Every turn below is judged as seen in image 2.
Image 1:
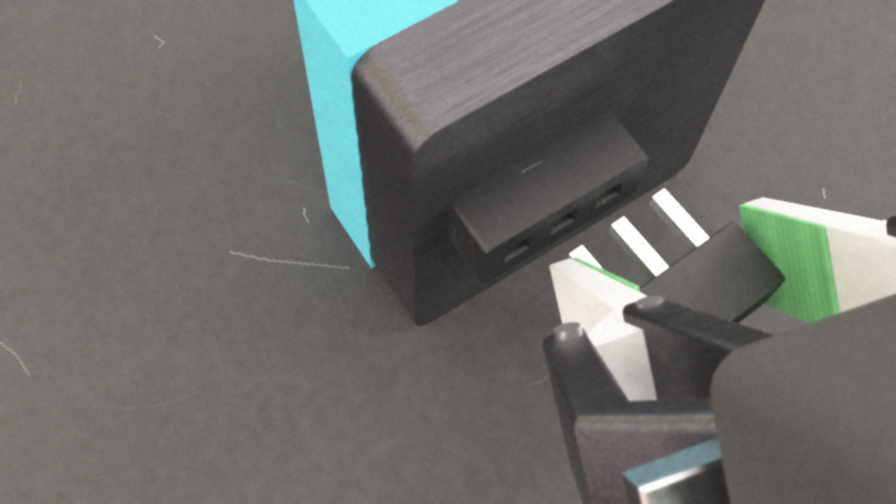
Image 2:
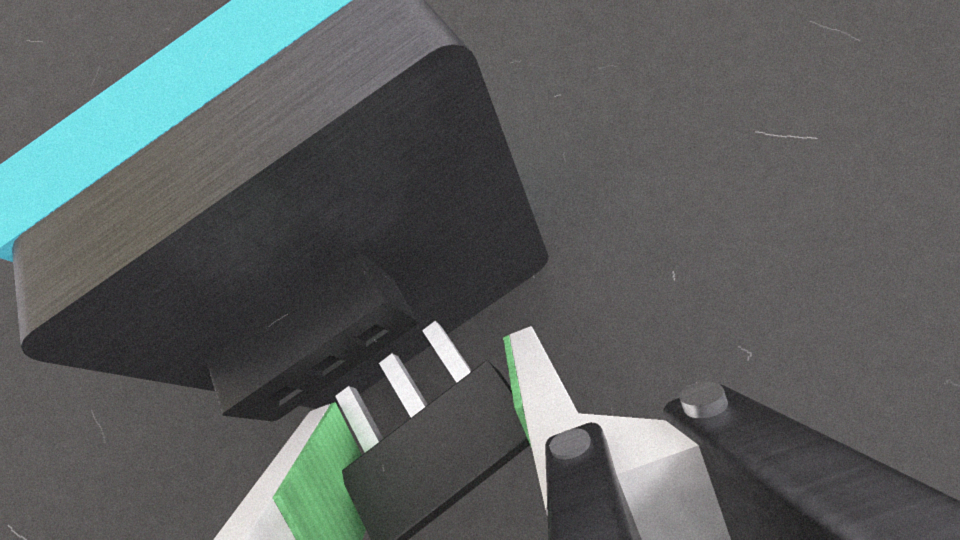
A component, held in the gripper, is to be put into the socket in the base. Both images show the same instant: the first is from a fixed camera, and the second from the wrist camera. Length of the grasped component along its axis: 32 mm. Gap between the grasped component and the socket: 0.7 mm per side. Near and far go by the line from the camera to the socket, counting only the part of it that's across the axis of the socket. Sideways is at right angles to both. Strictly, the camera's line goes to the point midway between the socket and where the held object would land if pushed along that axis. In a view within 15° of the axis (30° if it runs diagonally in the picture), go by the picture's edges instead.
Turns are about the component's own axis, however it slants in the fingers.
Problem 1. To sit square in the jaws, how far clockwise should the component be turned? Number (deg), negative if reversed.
1
